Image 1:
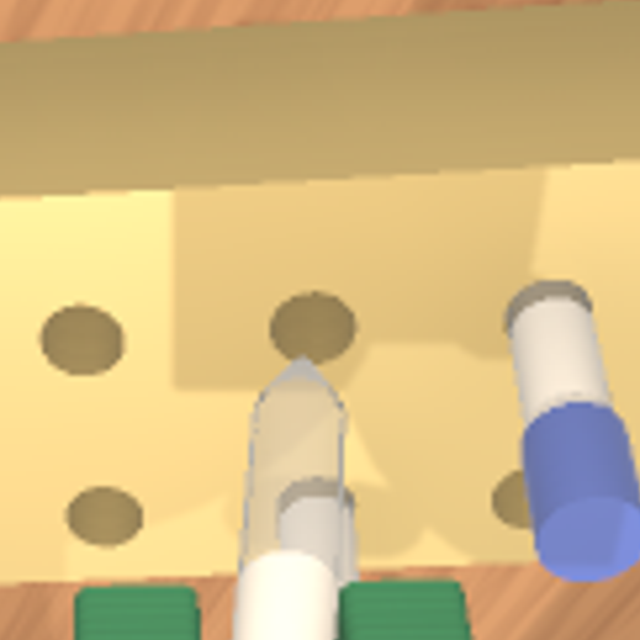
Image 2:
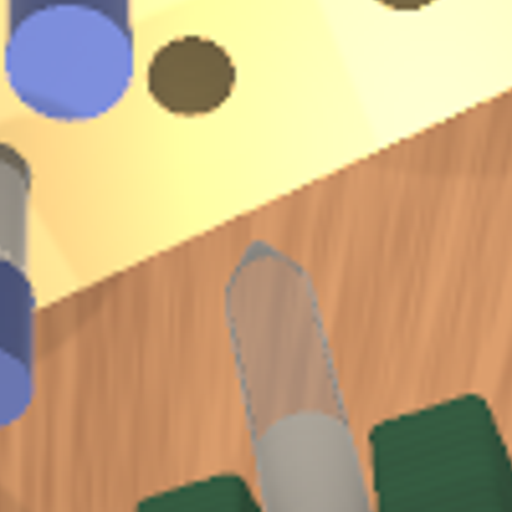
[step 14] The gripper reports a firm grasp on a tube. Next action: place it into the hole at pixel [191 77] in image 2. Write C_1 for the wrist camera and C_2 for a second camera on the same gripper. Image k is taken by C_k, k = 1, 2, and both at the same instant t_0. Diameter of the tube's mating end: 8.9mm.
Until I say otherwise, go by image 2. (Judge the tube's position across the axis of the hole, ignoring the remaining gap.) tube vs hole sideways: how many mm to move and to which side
5.1 mm, left
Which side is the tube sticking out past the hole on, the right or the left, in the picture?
right
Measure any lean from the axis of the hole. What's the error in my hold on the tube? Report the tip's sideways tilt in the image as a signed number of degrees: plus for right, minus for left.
-3.4°
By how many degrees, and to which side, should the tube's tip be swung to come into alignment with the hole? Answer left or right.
3.4 degrees, right
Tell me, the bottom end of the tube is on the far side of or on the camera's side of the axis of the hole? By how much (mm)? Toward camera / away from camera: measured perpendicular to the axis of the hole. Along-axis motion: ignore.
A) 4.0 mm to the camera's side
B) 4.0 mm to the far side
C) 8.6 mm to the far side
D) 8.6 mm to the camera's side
C
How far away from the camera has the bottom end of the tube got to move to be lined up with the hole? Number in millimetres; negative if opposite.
-8.6
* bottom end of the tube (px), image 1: (302, 367)
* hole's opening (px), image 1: (312, 329)
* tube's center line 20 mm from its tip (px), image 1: (293, 497)
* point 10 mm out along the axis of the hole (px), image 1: (315, 384)
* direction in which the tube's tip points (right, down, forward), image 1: [0.10, -0.74, 0.66]
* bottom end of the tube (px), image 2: (258, 250)
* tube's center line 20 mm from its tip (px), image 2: (285, 367)
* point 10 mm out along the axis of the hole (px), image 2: (195, 127)
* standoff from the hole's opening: 20.5 mm
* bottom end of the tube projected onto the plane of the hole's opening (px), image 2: (244, 141)
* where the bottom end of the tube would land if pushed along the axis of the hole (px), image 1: (297, 251)
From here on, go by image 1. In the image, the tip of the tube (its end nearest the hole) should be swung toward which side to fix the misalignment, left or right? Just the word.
left
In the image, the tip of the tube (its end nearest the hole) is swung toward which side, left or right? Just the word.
right
